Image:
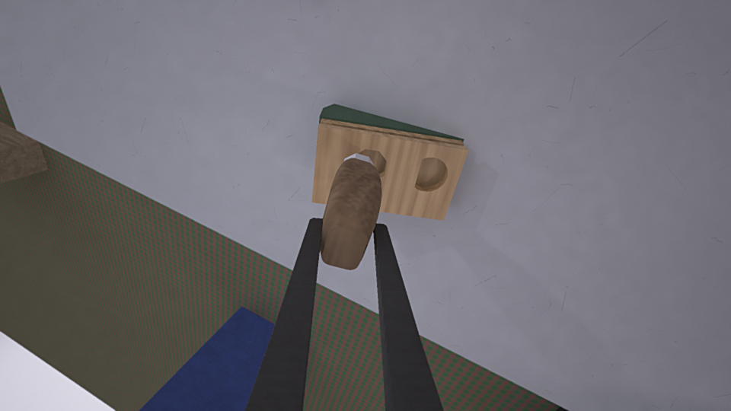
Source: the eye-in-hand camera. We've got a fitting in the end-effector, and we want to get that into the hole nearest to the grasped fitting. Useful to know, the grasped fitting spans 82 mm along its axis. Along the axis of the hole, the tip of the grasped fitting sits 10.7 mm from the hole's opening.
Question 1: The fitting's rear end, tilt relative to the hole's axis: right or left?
Left
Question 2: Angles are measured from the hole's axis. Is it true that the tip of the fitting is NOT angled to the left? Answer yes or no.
yes
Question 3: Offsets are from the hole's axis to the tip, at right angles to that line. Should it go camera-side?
No.
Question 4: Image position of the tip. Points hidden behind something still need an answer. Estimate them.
[358, 168]
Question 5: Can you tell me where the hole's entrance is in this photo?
[369, 166]
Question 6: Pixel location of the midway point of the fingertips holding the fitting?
[348, 223]
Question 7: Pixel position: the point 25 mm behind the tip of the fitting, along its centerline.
[355, 186]
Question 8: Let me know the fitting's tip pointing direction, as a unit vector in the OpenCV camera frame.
[0.06, -0.53, 0.84]
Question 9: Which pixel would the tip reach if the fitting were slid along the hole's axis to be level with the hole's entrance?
[358, 161]
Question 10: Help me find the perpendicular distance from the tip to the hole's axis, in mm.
8
